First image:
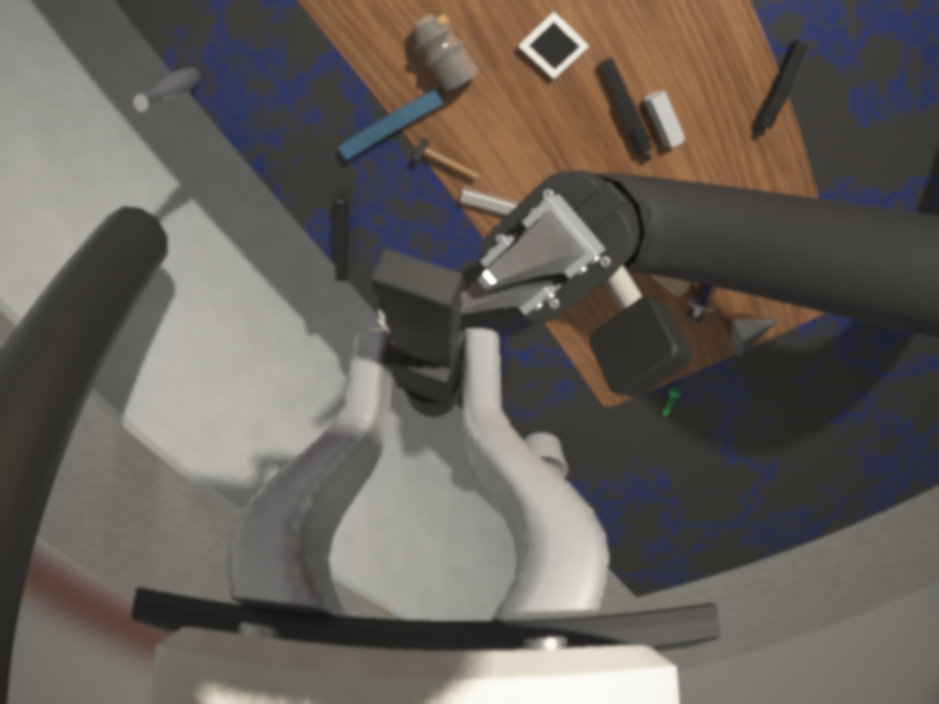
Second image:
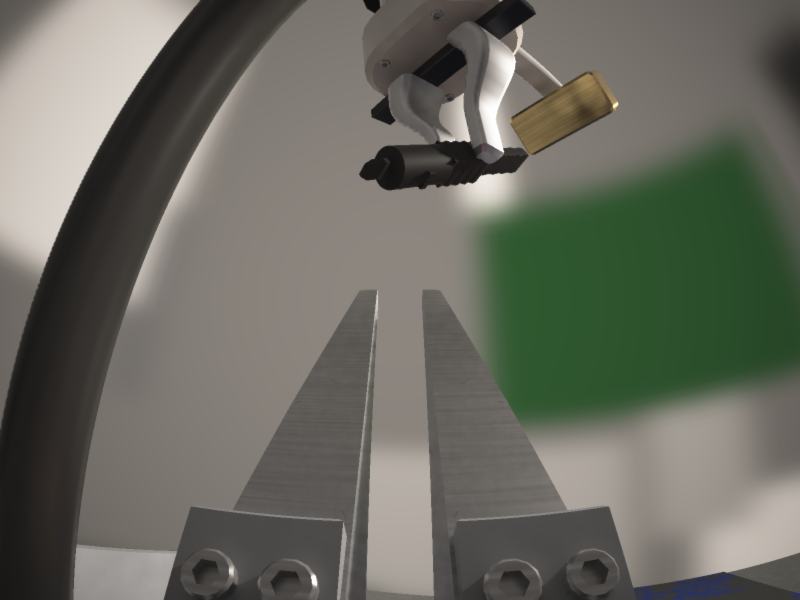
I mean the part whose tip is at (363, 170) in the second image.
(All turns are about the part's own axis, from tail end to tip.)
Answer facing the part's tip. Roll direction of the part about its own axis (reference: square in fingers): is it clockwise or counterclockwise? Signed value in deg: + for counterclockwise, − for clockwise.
19.6
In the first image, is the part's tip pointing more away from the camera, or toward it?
away
